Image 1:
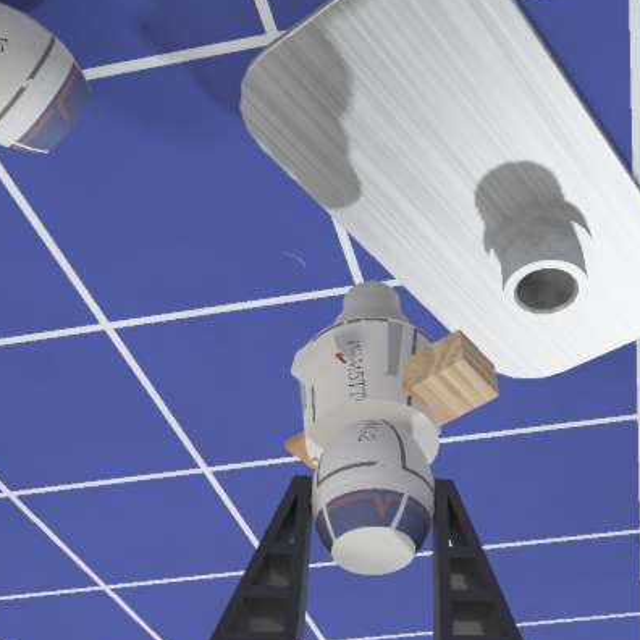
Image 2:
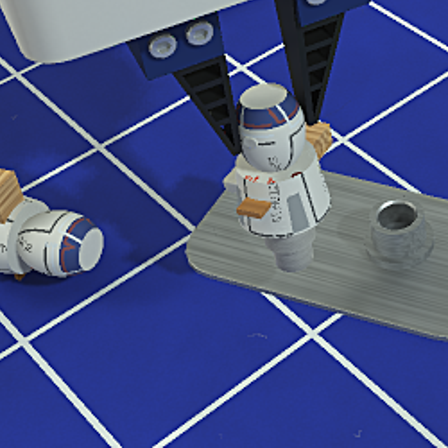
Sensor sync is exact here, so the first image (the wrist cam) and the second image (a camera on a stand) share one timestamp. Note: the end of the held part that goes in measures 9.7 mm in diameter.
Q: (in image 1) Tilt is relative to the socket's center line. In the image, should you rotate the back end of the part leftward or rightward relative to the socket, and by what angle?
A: Leftward, 2.4°

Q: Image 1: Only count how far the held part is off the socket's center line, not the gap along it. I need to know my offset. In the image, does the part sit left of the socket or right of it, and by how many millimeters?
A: Left of it, 30 mm

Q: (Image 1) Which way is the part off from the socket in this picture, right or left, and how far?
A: Left, 30 mm

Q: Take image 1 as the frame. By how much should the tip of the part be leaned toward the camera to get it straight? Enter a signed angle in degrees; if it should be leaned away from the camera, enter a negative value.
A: 5.2°

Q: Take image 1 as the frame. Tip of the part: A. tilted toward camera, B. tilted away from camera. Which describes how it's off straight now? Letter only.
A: B

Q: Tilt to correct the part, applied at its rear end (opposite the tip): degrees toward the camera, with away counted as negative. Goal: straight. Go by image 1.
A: -5.2°
